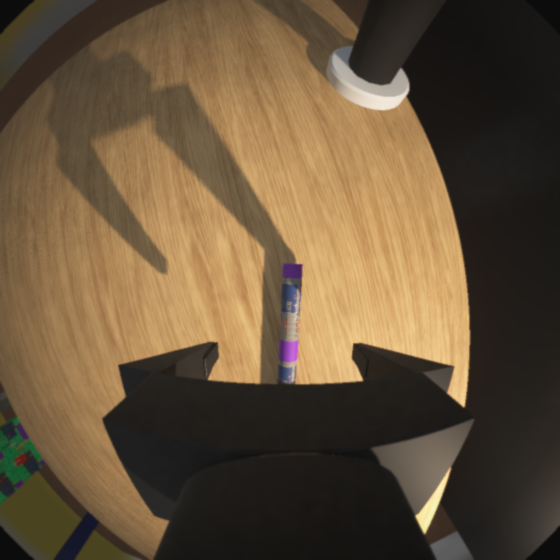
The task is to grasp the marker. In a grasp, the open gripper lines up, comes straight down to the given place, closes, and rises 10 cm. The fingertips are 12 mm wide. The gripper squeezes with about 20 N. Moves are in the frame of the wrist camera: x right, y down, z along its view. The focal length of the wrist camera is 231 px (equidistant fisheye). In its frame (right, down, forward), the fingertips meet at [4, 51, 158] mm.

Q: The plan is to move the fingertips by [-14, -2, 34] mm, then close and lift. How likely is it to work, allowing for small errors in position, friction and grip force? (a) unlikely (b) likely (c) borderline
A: b

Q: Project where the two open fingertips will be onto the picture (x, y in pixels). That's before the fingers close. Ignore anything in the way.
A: [212, 336] and [324, 338]
